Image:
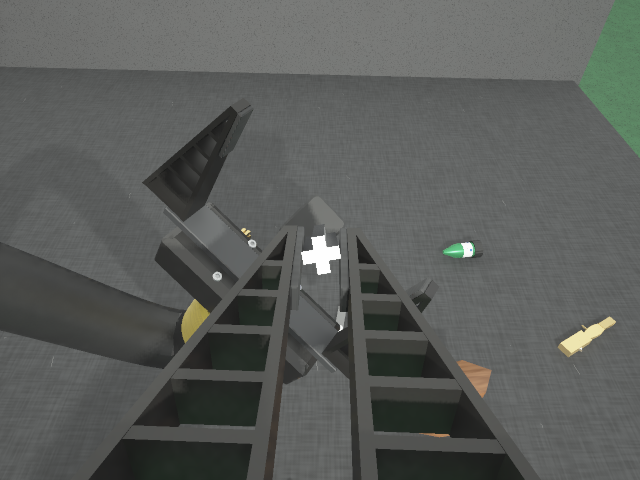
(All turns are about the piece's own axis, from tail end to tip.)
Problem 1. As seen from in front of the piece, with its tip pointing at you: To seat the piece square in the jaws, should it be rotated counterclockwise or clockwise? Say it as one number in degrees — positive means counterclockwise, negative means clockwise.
12
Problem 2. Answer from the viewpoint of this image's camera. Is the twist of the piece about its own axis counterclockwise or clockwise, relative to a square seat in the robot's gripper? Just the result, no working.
Counterclockwise
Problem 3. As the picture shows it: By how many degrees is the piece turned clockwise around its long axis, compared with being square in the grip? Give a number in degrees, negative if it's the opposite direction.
-12
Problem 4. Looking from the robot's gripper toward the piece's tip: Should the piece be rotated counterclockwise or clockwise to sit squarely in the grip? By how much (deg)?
12 degrees clockwise
